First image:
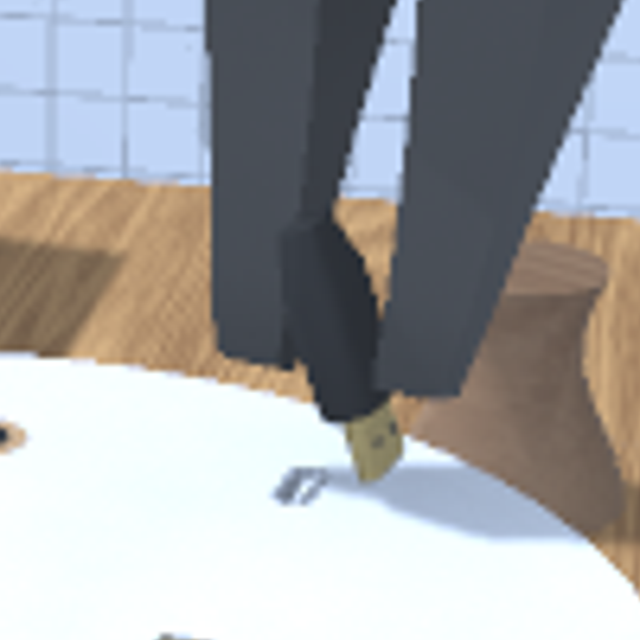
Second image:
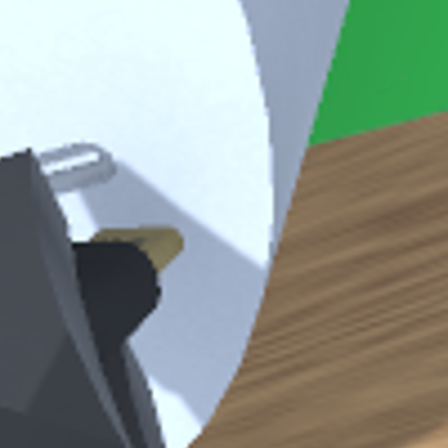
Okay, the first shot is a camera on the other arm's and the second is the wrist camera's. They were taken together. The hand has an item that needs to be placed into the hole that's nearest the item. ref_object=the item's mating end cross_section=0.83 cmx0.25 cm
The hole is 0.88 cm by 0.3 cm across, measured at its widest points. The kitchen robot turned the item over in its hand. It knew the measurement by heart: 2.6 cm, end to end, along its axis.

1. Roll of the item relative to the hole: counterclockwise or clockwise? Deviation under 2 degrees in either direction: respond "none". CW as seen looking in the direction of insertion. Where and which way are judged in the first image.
clockwise
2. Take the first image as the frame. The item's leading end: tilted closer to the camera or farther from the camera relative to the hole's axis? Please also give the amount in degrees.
4 degrees closer
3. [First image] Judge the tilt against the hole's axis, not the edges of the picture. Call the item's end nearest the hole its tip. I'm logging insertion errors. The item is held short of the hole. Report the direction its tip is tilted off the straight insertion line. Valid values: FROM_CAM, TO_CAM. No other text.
TO_CAM
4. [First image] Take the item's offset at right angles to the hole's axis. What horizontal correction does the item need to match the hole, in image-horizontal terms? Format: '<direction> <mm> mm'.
left 8 mm
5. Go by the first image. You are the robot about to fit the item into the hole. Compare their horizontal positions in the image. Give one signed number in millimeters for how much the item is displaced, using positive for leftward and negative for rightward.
-8 mm
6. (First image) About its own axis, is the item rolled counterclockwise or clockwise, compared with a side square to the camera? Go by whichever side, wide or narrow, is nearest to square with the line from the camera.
clockwise
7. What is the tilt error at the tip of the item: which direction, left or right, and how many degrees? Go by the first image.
Right, 20°
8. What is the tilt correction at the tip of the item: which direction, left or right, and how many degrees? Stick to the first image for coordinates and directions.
Left, 20°
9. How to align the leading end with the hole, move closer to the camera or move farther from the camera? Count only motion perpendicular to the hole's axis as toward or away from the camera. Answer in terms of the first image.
closer
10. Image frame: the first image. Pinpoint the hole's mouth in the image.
[301, 485]
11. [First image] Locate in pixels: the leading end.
[383, 467]
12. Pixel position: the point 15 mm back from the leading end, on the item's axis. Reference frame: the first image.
[339, 328]
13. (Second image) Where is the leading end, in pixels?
[140, 240]
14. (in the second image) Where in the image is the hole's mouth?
[61, 170]
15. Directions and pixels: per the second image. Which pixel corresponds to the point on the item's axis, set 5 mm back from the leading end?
[111, 266]
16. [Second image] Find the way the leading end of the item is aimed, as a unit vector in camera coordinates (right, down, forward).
[0.49, -0.21, 0.84]
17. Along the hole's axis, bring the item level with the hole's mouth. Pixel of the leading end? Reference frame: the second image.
[145, 227]
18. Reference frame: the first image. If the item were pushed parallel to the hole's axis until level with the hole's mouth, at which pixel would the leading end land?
[382, 482]
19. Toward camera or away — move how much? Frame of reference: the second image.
2 mm toward the camera.
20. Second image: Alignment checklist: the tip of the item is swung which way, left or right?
right
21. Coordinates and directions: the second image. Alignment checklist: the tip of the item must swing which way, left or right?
left
